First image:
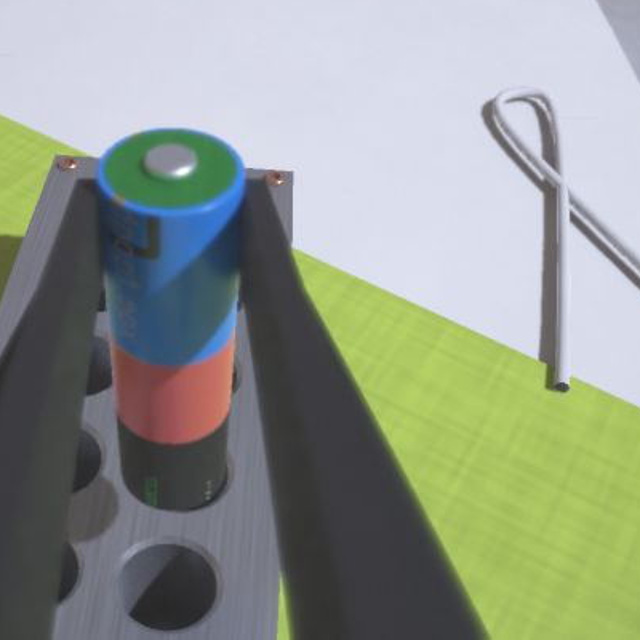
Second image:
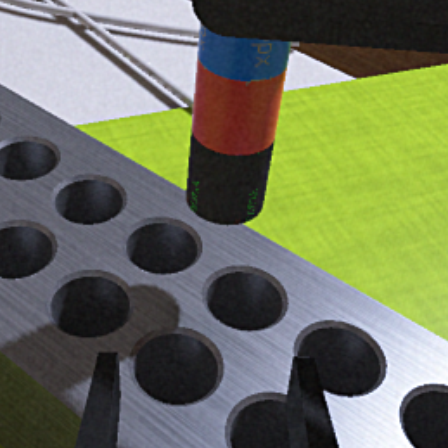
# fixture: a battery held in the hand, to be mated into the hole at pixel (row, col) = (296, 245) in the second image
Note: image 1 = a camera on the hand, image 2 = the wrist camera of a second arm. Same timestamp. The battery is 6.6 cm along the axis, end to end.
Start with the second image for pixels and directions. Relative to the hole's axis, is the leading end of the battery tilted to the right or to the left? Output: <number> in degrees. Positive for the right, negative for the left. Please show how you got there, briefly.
Leading end at [224, 199]
30 mm back along its center line: [238, 91]
If it were straight, that would be at [239, 91]
The difference has a component of 1.5 px to the left
At about 4.81 px/mm, that's 1.5 / 4.81 = 0.3 mm
Its top leans asin(0.3 / 30) = 1° that way, so its leading end points to the right
Answer: 1
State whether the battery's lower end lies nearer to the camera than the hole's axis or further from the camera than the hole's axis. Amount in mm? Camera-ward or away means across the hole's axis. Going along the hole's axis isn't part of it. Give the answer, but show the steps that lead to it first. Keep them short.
The second image: leading end at [224, 199], hole at [245, 296]
The first image: leading end at [172, 468], hole at [167, 583]
Let g be the gap along the axis, d the offset away from the second image's camera, and s the offset to the right in the second image
s ≈ -8.7 mm
In the second image it looks 21.1 mm out along the axis: 0.67 g + 0.74 d + 0.03 s = 21.1
In the first image it looks 1.2 mm across the axis (right is positive): 0.93 d + 0.37 s = 1.2
Solving: g = 26.6 mm, d = 4.8 mm
Answer: further, 4.8 mm
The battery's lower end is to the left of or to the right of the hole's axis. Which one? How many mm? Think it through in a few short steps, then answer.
Leading end at [224, 199], hole at [245, 296]
Gap along the axis ≈ 26.6 mm
Pushed straight in, it lands at [213, 277]
Its miss has a component of 34.2 px to the left
Scale that way ≈ 3.95 px/mm
Offset = 34.2 / 3.95 = 8.7 mm
Answer: left, 8.7 mm
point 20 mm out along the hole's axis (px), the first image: [166, 534]
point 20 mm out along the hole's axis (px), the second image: [255, 239]
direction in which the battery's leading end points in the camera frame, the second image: [-0.06, 0.77, 0.63]
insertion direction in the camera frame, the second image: [-0.07, 0.77, 0.63]
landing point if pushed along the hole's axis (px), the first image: [172, 540]
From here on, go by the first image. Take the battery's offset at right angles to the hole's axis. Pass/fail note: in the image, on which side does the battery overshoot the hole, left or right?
Right
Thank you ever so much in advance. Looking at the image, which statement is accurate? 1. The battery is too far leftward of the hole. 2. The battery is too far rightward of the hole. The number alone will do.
2
